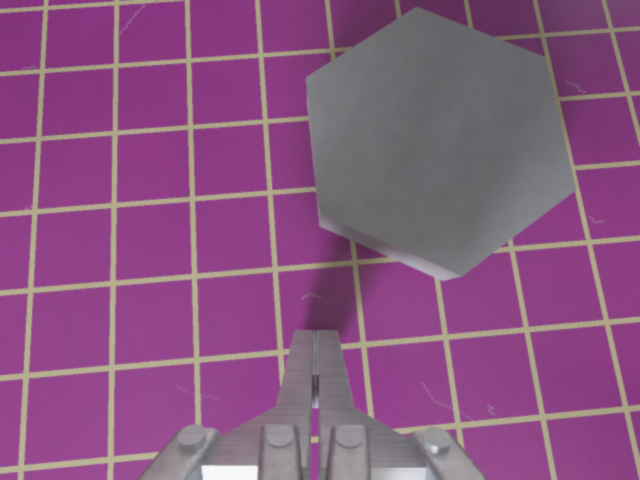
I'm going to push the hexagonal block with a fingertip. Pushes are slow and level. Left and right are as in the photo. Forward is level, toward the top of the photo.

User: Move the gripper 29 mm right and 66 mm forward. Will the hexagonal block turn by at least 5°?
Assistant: Yes
